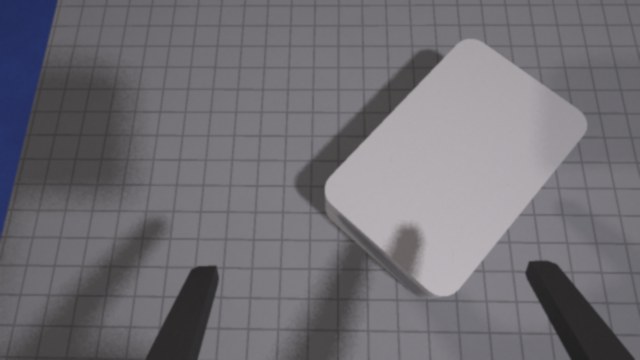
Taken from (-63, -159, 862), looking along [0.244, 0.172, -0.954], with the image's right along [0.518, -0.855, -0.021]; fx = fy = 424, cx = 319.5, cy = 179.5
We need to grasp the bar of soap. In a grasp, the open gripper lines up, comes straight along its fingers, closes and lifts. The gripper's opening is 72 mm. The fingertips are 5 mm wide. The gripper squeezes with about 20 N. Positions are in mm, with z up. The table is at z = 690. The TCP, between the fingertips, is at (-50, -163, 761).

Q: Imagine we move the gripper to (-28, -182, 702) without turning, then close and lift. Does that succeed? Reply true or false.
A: false
